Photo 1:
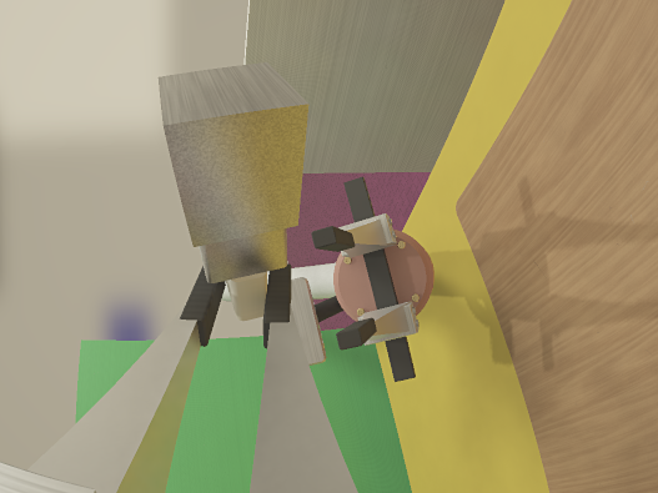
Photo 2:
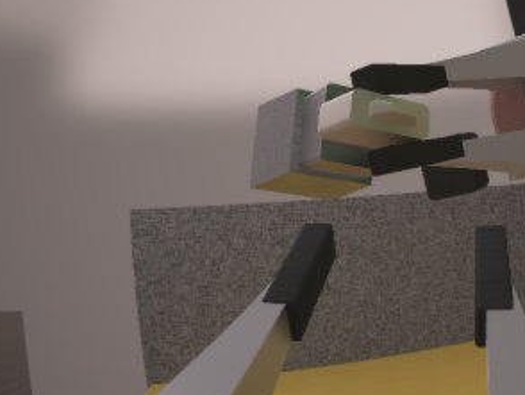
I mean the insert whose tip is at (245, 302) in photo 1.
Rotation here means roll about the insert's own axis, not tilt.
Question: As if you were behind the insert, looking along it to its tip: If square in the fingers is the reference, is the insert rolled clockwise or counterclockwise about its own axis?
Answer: Counterclockwise
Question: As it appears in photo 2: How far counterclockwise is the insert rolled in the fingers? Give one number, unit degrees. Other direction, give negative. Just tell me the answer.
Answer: -19
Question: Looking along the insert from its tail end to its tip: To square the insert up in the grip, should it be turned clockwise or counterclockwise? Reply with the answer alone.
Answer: Clockwise
